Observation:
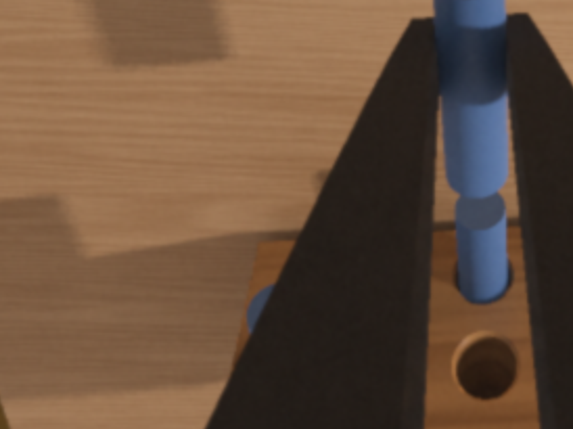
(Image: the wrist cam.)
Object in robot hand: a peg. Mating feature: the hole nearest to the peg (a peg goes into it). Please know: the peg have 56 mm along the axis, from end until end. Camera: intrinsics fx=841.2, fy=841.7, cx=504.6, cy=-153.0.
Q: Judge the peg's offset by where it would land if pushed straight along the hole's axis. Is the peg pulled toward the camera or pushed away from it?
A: pushed
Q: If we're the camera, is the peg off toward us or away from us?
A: away from us
